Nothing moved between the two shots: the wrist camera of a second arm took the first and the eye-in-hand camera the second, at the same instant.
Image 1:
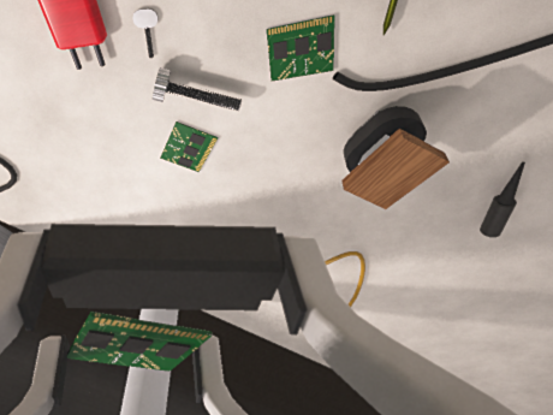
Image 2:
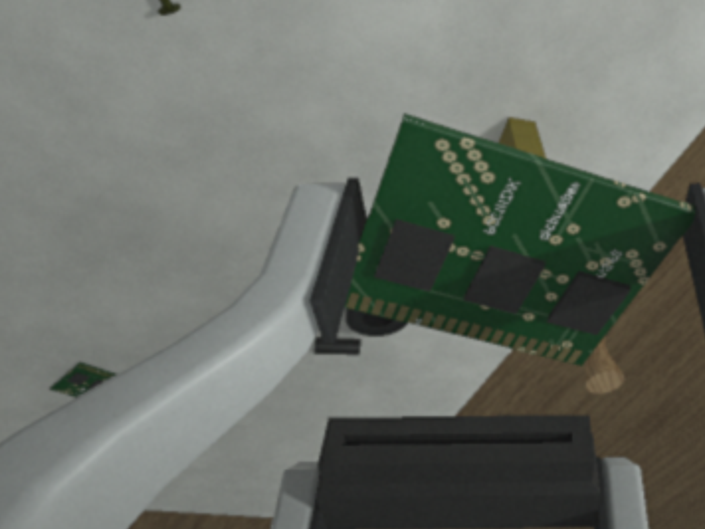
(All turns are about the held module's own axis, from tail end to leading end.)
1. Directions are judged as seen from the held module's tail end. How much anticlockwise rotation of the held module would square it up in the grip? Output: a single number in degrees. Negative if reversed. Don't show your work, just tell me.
-1

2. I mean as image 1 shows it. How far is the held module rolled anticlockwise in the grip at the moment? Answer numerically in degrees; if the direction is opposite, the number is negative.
-1

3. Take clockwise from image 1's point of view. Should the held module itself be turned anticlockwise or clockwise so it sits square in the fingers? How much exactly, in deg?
1° anticlockwise
